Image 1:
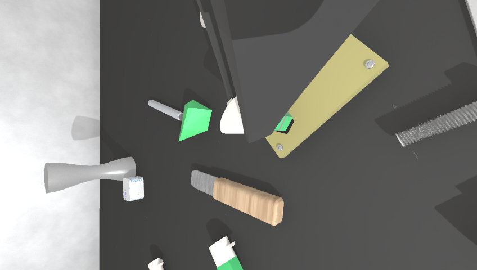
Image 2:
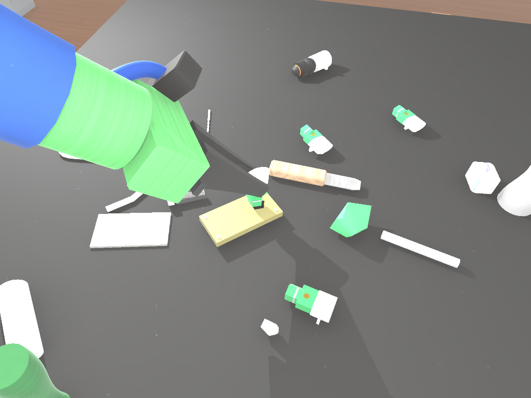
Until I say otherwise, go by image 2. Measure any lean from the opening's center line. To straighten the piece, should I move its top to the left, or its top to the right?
Top to the left
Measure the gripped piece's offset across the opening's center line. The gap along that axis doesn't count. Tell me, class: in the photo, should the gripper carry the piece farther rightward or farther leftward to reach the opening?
It should carry it farther rightward.
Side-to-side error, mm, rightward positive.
-3 mm
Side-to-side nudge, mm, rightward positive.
3 mm
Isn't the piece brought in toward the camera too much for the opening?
Yes
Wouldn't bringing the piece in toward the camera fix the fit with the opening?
No
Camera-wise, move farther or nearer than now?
Farther
